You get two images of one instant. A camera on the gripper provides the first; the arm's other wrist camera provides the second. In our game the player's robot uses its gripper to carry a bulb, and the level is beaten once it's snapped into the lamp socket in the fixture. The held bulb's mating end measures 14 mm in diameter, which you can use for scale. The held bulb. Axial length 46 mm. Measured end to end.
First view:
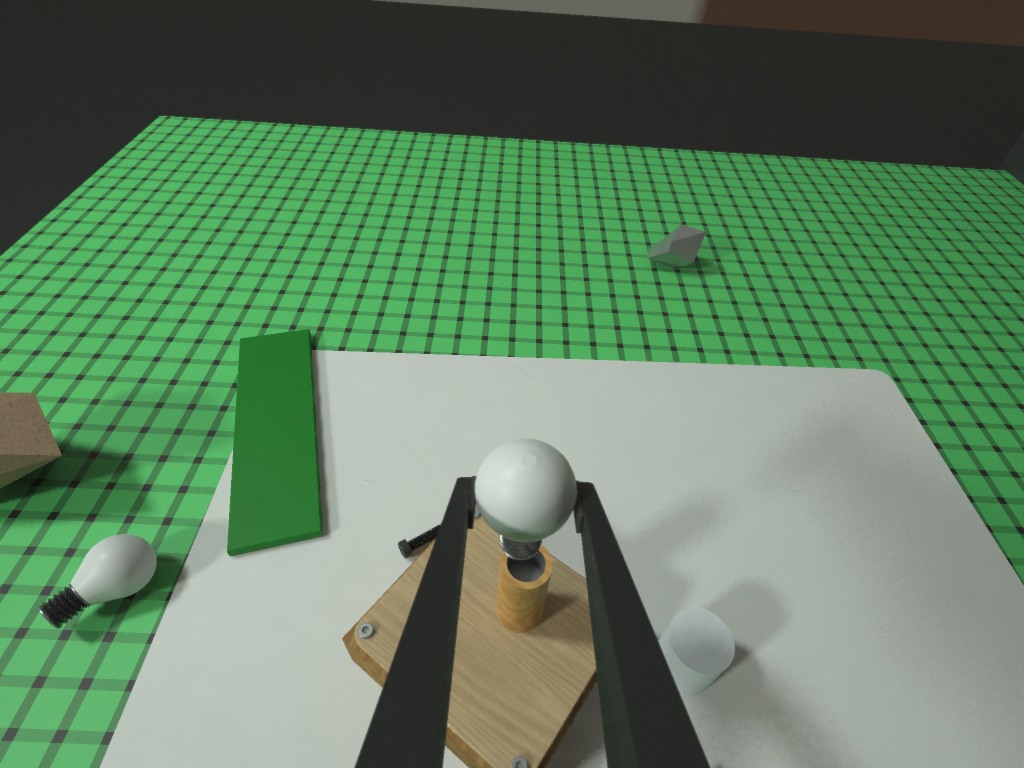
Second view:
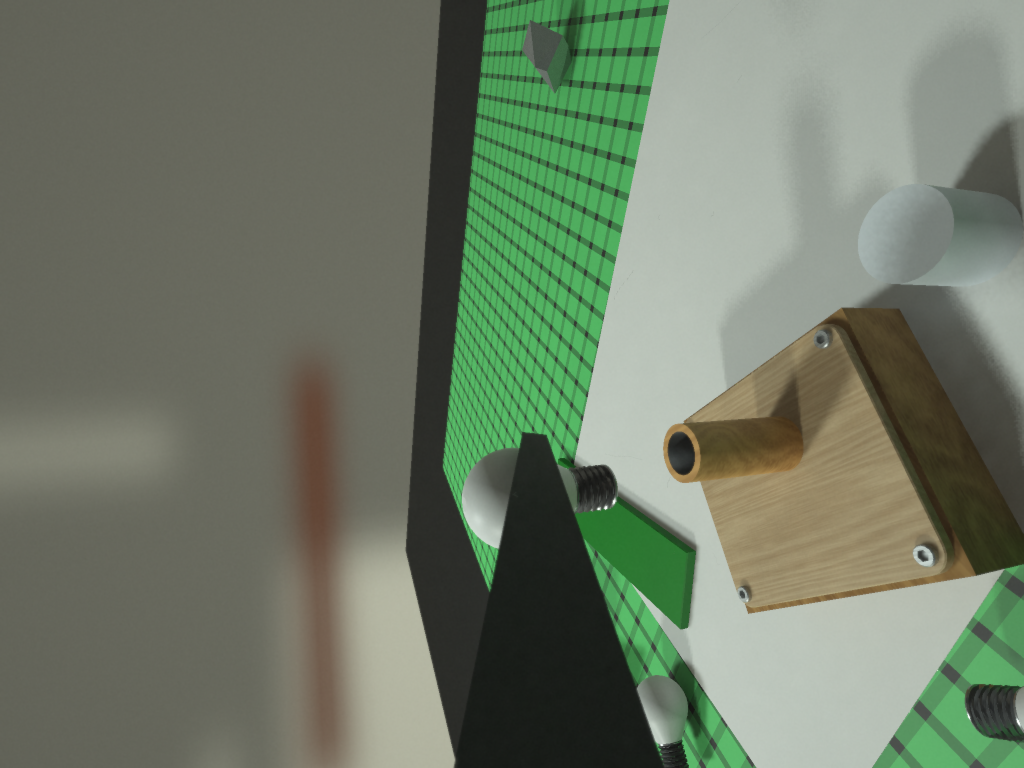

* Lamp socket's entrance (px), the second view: (680, 453)
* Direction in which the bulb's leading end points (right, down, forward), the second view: [0.93, -0.05, 0.36]
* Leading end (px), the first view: (520, 541)
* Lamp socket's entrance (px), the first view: (526, 563)
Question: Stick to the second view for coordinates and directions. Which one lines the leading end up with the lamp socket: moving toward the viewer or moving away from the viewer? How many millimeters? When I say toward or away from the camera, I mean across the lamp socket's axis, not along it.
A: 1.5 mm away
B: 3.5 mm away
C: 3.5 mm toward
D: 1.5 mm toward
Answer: B
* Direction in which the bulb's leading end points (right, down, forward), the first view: [-0.05, 0.67, 0.74]
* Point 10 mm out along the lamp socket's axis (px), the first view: (528, 550)
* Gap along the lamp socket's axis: 31.3 mm
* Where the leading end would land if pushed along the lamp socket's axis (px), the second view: (690, 476)
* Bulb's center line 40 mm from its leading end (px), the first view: (527, 472)
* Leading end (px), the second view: (607, 486)
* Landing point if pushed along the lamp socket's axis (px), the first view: (515, 582)
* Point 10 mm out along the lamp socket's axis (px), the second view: (655, 455)
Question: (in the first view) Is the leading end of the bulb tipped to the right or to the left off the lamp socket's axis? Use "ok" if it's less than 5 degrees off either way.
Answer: ok
